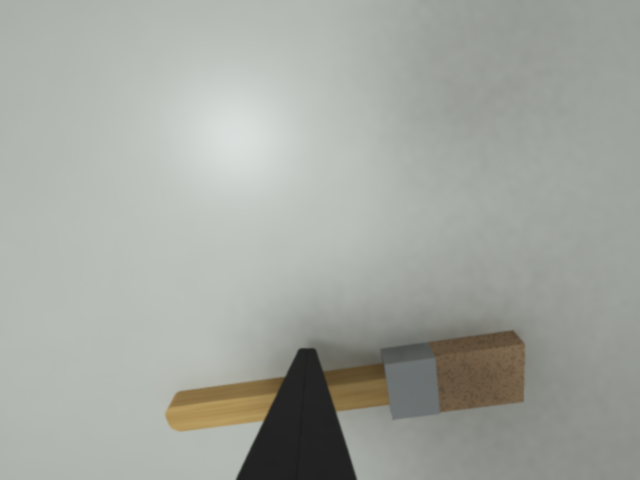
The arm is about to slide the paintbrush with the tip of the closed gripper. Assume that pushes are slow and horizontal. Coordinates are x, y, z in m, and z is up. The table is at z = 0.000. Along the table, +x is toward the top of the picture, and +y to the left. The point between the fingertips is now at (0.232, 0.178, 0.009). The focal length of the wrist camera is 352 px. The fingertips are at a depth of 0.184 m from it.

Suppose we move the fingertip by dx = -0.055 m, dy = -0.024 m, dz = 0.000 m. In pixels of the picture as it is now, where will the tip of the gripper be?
(350, 430)

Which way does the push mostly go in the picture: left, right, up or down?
down

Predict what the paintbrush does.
It slides, and turns counterclockwise by about 25° (seen from above).

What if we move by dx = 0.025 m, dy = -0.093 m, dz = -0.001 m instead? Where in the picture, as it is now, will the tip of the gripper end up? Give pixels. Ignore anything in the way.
(494, 310)

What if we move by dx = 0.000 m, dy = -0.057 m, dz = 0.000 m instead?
(416, 351)

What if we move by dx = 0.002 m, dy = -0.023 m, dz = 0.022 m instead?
(354, 378)

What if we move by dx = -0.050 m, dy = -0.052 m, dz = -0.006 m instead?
(397, 415)
